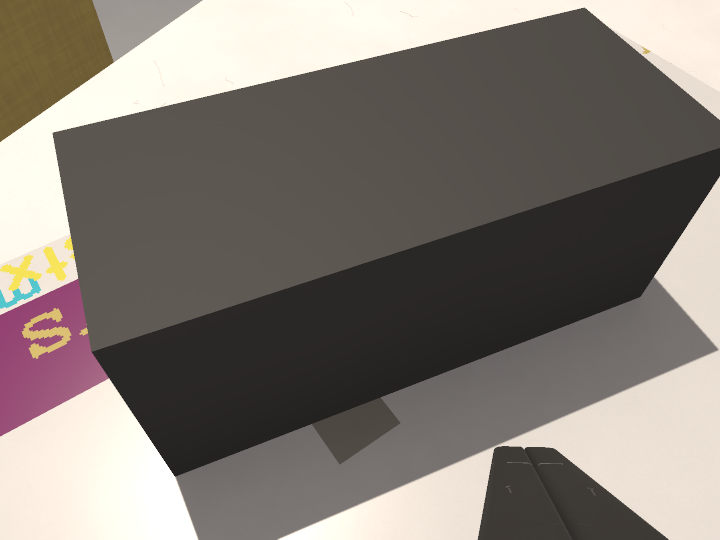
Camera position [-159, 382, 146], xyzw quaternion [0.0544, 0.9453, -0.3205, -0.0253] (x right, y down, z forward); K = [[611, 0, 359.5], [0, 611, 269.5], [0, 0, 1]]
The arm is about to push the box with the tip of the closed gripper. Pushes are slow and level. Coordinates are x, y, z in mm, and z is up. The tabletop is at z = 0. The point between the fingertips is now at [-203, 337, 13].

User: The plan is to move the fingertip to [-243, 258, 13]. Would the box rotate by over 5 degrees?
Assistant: Yes

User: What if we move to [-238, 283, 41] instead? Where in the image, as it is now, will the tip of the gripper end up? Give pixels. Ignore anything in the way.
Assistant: [628, 185]

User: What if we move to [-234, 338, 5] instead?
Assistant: [645, 460]
